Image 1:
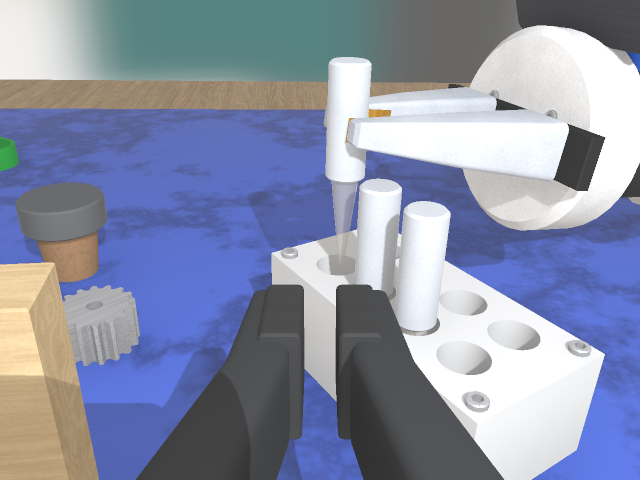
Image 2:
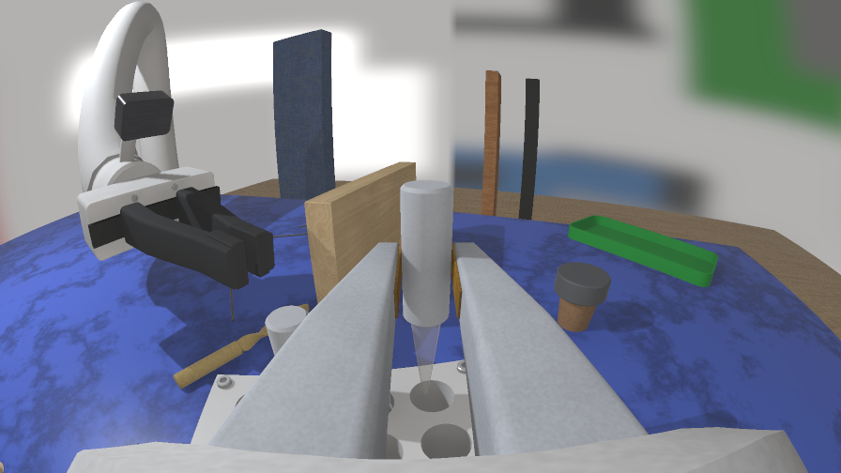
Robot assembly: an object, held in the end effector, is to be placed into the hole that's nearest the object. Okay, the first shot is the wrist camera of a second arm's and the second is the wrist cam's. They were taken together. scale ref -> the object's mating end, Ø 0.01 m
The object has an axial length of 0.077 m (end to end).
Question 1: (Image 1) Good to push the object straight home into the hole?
Yes. It's lined up and straight, so push it straight in.
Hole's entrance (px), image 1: (337, 264)
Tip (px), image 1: (340, 263)
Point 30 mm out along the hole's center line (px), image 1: (340, 194)
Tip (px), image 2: (425, 392)
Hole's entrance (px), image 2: (432, 395)
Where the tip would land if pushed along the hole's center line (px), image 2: (425, 395)
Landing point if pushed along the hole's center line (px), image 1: (340, 267)
